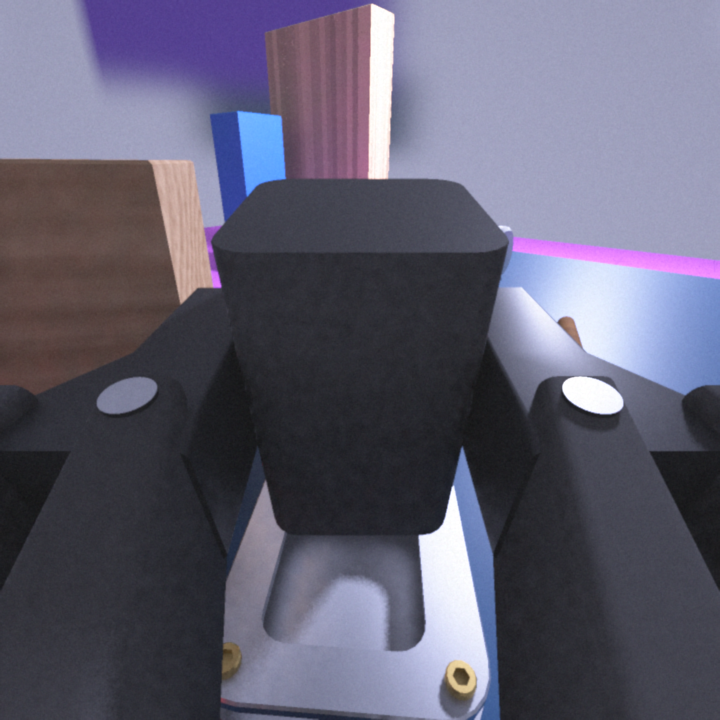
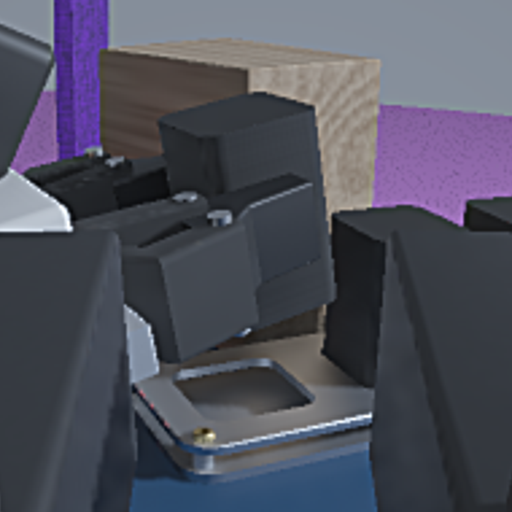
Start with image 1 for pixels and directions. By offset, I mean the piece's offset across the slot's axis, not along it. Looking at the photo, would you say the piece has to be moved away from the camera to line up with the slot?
No

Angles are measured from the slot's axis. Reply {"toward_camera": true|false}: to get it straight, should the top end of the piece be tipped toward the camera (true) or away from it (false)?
{"toward_camera": false}

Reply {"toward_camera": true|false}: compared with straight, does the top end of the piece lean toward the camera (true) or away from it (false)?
{"toward_camera": true}

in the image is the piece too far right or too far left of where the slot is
too far right

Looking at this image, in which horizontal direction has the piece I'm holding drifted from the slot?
To the right.

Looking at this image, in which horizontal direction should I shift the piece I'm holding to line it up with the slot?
To the left.

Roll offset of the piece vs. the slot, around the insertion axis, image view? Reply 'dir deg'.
ccw 4

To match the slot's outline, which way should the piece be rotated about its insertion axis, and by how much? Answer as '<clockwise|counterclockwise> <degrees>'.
clockwise 4
